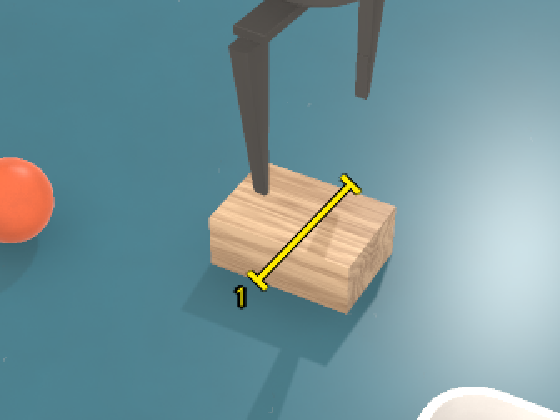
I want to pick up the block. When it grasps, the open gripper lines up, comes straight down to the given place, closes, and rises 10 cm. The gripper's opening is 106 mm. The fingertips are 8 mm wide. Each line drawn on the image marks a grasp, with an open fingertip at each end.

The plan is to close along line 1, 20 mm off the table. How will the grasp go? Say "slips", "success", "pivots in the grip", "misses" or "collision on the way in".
success
